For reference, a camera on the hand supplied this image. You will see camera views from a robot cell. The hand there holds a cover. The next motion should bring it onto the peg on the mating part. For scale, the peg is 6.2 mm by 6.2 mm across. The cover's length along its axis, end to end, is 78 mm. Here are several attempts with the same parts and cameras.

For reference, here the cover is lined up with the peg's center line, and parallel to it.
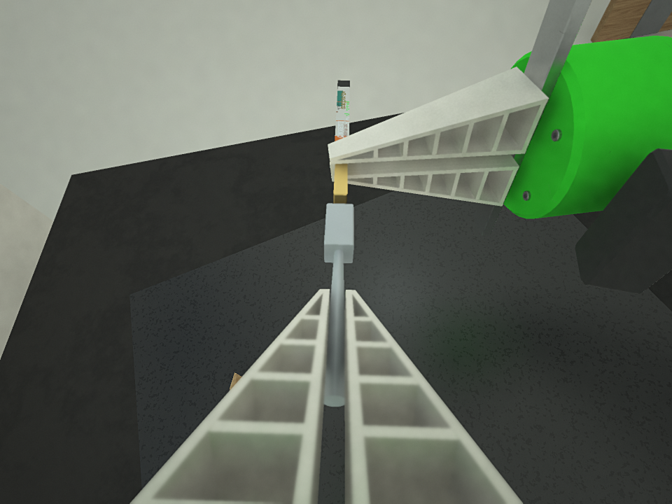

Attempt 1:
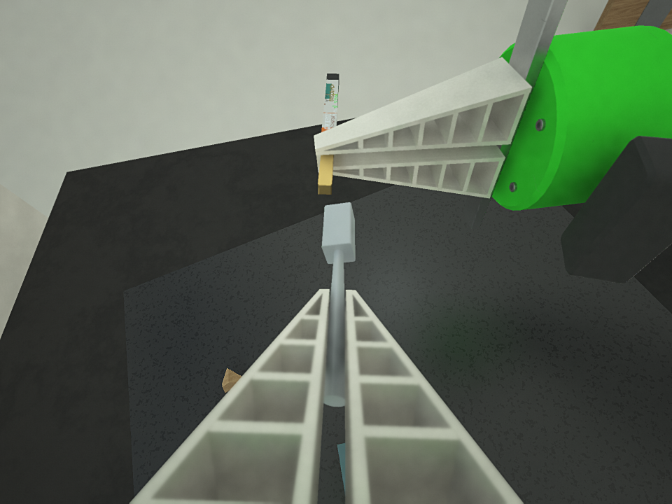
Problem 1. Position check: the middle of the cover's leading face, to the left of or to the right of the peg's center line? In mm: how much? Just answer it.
Right, 7.2 mm
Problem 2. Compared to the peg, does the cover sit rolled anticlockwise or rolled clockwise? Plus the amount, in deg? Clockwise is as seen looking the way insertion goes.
Anticlockwise, 12°

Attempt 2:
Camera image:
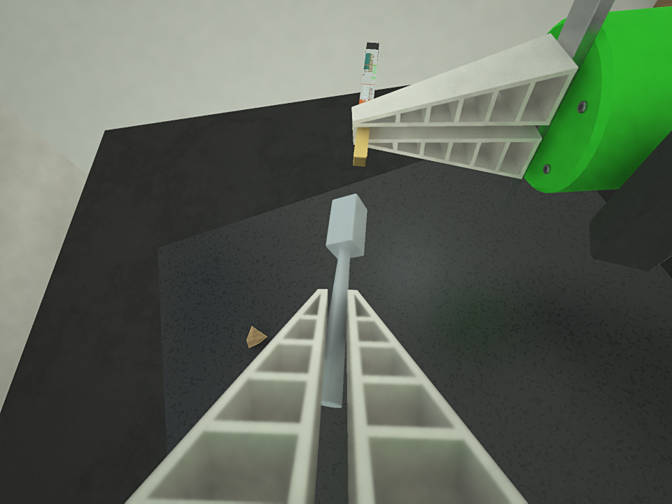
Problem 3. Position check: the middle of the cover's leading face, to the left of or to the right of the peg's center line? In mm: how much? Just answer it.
Left, 2.0 mm
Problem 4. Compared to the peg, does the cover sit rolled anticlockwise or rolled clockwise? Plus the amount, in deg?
Anticlockwise, 28°

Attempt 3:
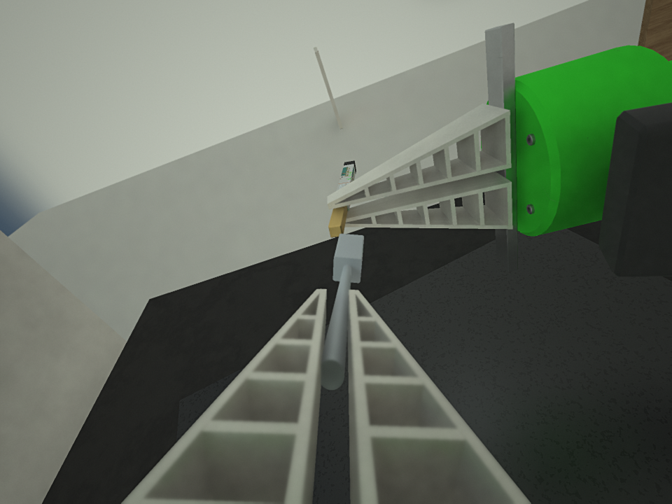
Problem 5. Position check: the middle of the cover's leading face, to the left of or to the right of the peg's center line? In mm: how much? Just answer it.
Right, 8.3 mm
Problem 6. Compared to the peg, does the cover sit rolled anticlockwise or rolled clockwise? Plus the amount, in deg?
Clockwise, 13°
